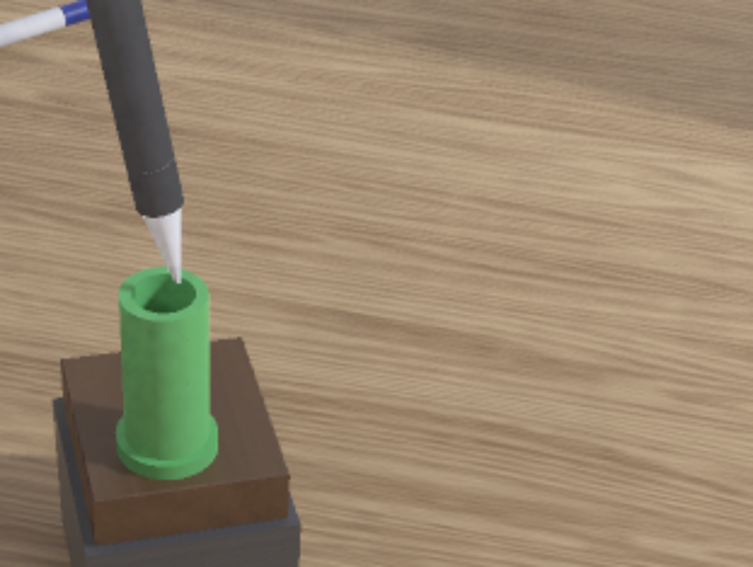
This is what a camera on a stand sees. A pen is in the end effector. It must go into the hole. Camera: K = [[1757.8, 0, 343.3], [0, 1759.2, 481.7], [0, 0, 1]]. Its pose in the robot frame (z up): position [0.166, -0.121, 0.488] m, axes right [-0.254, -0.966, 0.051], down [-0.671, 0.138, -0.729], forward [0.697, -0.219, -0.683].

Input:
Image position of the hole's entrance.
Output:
(163, 293)

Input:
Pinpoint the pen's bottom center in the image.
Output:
(177, 282)

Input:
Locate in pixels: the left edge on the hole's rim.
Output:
(131, 293)

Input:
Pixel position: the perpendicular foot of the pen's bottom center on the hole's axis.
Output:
(163, 281)

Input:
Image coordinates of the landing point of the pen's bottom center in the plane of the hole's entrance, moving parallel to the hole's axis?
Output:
(178, 294)

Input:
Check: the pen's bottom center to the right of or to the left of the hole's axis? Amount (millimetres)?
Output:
2.9 mm right

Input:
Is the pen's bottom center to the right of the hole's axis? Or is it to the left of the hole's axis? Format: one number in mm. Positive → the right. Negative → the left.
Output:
2.9

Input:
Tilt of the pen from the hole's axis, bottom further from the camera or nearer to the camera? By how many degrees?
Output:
1.3° nearer

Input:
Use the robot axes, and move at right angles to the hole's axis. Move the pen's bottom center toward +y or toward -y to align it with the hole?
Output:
+y

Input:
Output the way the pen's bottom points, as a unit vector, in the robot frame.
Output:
[-0.05, -0.16, -0.99]

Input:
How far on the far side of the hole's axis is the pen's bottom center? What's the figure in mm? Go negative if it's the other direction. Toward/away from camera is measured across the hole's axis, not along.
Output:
-0.4

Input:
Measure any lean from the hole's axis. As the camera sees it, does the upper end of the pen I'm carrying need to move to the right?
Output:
Yes

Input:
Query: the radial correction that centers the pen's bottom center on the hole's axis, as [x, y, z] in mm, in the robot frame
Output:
[0.9, 2.8, 0.0]
